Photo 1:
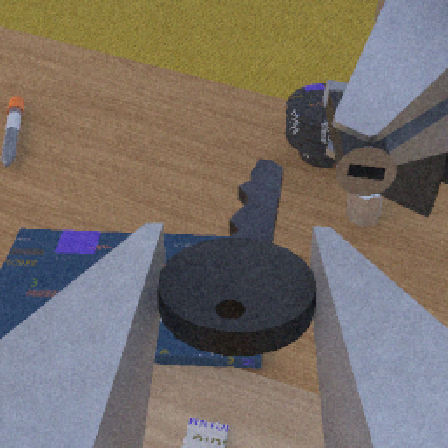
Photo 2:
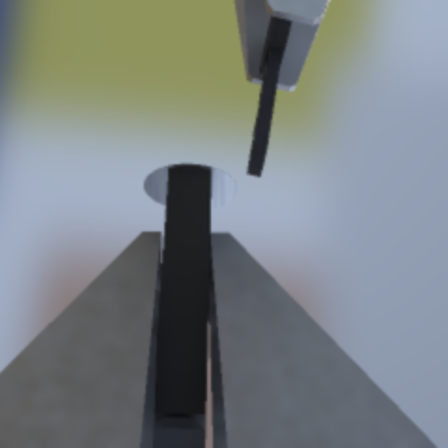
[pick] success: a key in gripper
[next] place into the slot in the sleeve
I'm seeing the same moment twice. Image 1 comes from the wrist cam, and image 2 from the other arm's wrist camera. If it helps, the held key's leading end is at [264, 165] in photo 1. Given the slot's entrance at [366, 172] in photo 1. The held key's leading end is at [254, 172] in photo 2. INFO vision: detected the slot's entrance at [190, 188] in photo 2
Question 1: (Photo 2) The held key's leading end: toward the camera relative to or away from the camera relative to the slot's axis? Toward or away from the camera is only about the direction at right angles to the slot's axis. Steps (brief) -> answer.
Photo 2: tip at [254, 172], slot at [190, 188]
Photo 1: tip at [264, 165], slot at [366, 172]
Let g be the gap along the axis, d the offset away from photo 2's camera, and s the offset to the right in photo 2
s ≈ 10.4 mm
In photo 2 it looks 3.5 mm out along the axis: 0.88 g - 0.48 d + 0.03 s = 3.5
In photo 1 it looks -18.8 mm across the axis (right is positive): -0.9 d + 0.43 s = -18.8
Solving: g = 17.7 mm, d = 25.9 mm
Answer: away
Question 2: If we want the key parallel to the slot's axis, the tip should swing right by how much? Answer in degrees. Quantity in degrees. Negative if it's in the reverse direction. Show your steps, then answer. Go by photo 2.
Tip at [254, 172]
30 mm back along its center line: [272, 62]
If it were straight, that would be at [252, 46]
The difference has a component of 21.3 px right
At about 4.69 px/mm, that's 21.3 / 4.69 = 4.5 mm
Its rear end leans asin(4.5 / 30) = 9° that way, so its tip points left
Answer: +9
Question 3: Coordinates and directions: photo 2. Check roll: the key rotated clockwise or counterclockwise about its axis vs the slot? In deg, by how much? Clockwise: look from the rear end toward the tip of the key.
8° counterclockwise
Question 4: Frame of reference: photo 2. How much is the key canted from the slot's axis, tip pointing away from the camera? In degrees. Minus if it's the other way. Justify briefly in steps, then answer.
Tip at [254, 172]
30 mm back along its center line: [272, 62]
If it were straight, that would be at [252, 46]
The difference has a component of 13.3 px away from the camera
At about 2.93 px/mm, that's 13.3 / 2.93 = 4.5 mm
Its rear end leans asin(4.5 / 30) = 9° that way, so its tip points toward the camera
Answer: -9
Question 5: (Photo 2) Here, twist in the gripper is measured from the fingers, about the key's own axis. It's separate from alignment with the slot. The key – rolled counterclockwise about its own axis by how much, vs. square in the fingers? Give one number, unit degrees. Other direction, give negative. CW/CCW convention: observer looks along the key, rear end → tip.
0
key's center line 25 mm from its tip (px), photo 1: [249, 231]
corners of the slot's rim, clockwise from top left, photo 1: [349, 163], [386, 168], [382, 180], [346, 175]
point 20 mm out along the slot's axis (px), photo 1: [381, 231]
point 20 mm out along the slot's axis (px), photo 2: [195, 77]
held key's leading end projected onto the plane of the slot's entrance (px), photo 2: [256, 265]
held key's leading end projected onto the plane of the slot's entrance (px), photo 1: [262, 117]
